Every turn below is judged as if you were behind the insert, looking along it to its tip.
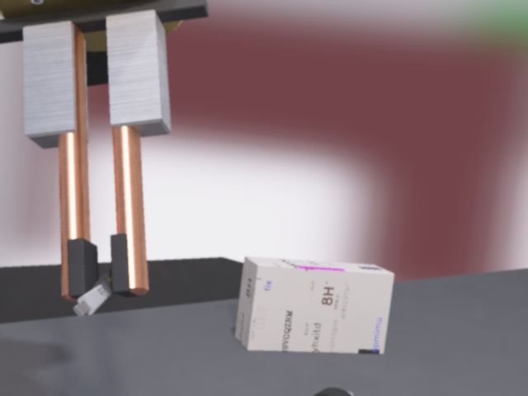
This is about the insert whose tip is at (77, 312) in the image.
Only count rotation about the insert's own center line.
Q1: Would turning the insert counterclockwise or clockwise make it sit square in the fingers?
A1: counterclockwise
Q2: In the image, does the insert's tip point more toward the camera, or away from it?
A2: toward
